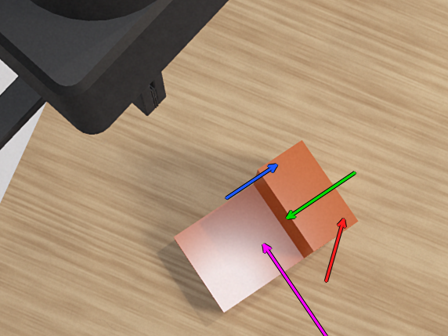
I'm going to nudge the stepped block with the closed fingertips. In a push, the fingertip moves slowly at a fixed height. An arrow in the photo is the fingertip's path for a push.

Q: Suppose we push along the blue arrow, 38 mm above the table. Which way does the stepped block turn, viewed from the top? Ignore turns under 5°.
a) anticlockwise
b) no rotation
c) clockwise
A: c

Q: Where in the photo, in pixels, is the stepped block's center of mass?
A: (279, 219)

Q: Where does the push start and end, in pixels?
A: From (226, 198) to (275, 165)
